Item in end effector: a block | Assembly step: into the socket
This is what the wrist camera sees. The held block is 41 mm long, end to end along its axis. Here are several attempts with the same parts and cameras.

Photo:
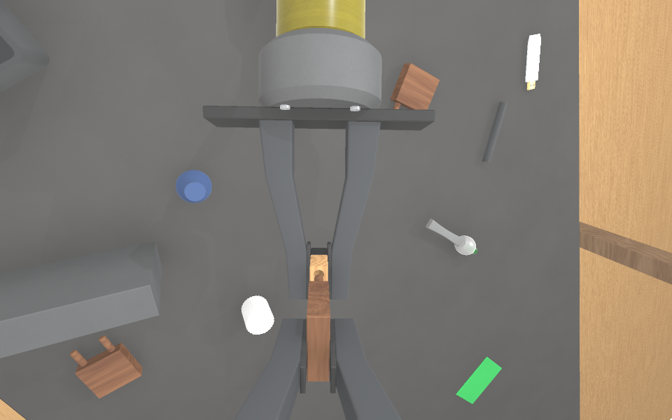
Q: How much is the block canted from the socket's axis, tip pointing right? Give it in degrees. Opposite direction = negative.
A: 0
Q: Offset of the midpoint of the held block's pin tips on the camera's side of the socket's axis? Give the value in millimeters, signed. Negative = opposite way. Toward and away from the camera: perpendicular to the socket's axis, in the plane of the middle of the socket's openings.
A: 0.0
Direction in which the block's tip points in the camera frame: [-0.03, -0.30, 0.95]

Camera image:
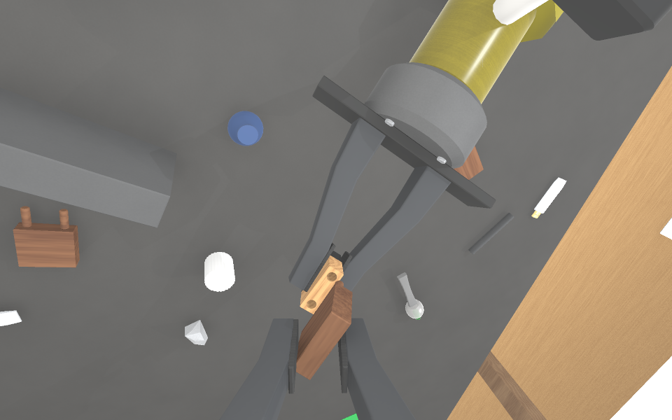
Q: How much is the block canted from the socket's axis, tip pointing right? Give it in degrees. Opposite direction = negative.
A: 6
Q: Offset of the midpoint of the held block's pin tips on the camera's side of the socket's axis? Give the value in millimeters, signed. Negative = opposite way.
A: -0.5
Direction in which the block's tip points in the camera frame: [0.07, -0.22, 0.97]

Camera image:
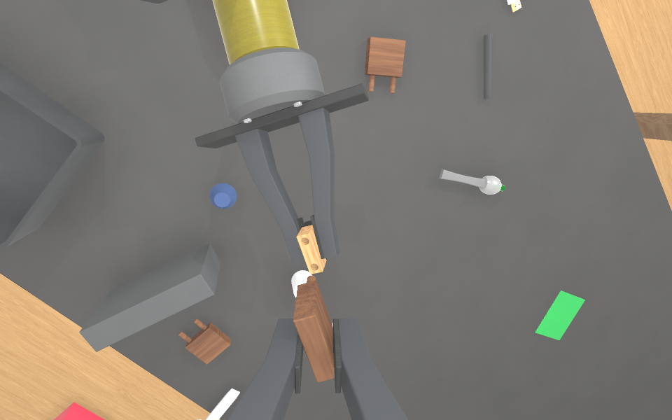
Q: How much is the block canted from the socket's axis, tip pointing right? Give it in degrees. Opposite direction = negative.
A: -8
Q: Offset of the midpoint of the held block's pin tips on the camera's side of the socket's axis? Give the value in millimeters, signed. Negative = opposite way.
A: 9.3
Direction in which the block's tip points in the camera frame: [-0.03, -0.30, 0.95]

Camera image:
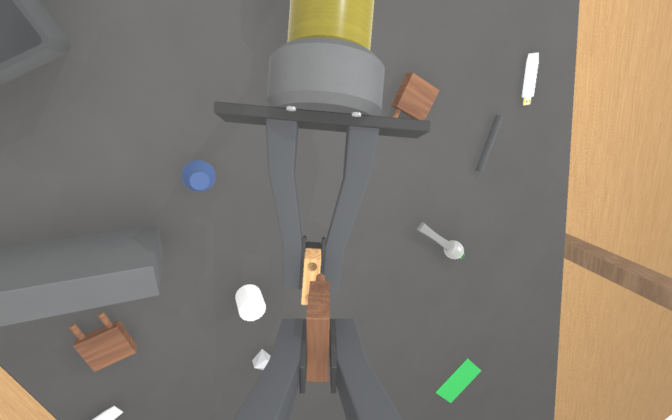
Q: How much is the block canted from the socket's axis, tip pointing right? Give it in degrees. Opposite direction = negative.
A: 1
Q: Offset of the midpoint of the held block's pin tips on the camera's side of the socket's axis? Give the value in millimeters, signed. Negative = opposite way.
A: 3.0
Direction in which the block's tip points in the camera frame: [0.00, -0.33, 0.95]

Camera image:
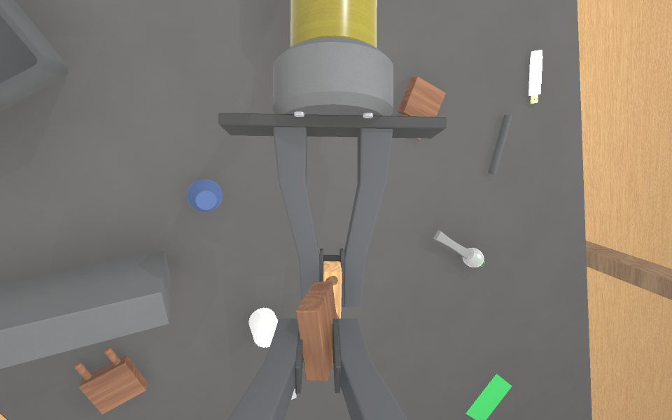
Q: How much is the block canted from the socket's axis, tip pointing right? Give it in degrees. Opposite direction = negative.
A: 13
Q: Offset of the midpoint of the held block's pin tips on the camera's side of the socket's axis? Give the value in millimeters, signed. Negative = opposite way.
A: 0.0
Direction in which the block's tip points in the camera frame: [0.20, -0.22, 0.96]

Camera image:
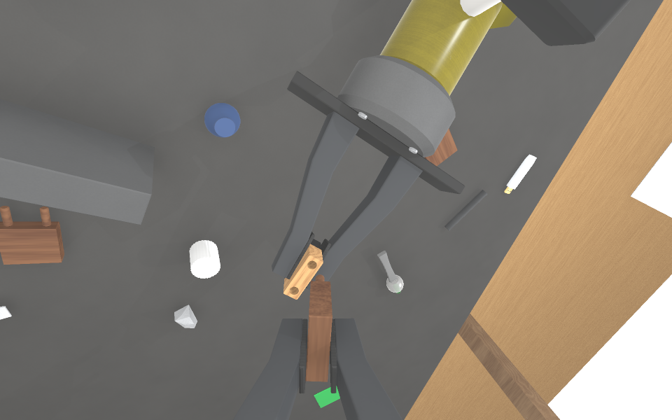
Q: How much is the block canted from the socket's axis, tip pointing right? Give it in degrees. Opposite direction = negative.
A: 3
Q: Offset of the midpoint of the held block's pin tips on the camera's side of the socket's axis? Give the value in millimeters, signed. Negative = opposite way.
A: 2.1
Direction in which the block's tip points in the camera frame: [-0.03, -0.30, 0.95]

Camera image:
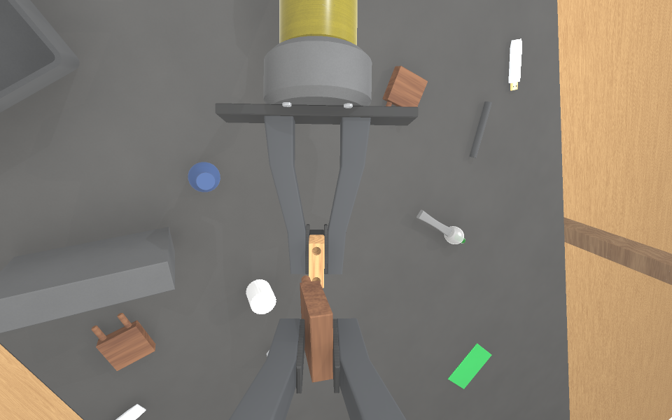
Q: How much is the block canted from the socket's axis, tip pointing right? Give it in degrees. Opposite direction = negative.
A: -11
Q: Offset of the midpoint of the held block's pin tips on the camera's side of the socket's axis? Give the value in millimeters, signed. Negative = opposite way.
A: -2.0
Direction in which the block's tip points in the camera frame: [-0.22, -0.28, 0.93]

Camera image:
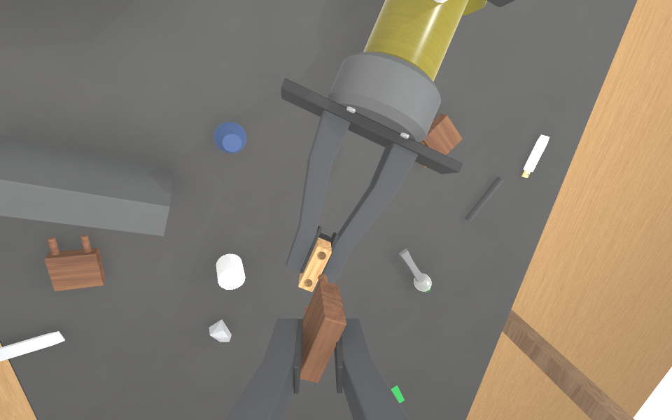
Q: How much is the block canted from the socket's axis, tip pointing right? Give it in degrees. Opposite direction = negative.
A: -4
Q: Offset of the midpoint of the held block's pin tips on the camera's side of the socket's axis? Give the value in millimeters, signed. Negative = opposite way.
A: 1.7
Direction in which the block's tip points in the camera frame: [-0.10, -0.35, 0.93]
